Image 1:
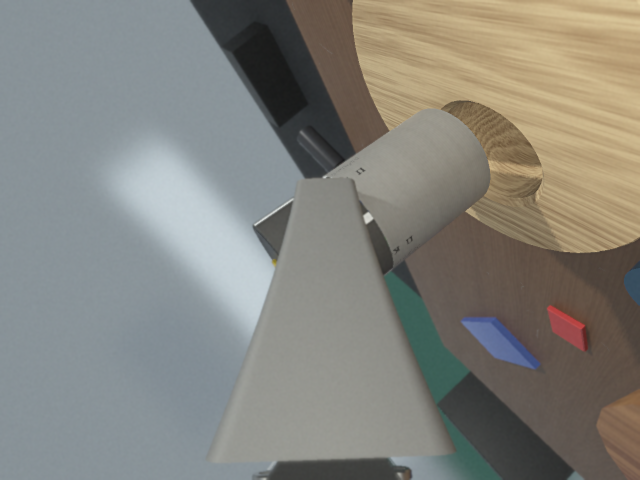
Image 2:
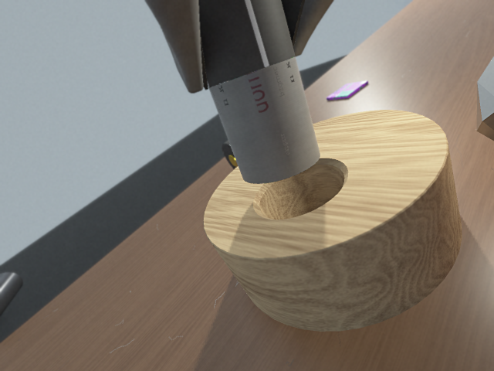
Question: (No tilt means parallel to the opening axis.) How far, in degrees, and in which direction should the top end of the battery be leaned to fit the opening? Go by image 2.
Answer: 7° to the left
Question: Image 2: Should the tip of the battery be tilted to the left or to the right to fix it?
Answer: The tip should be tilted to the right.
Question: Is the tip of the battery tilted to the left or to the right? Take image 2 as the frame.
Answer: The tip is tilted to the left.
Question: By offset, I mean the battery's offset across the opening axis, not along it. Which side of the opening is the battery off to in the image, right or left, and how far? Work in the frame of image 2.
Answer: Left, 3 mm
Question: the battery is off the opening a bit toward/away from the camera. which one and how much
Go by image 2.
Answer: away, 7 mm
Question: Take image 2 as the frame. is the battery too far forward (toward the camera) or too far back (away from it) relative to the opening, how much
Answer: too far back, 7 mm
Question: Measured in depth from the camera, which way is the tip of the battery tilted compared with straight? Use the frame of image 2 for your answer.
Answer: Toward the camera
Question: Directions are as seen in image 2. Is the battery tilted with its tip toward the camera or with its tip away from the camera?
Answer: It's tilted 5° with its tip toward the camera.
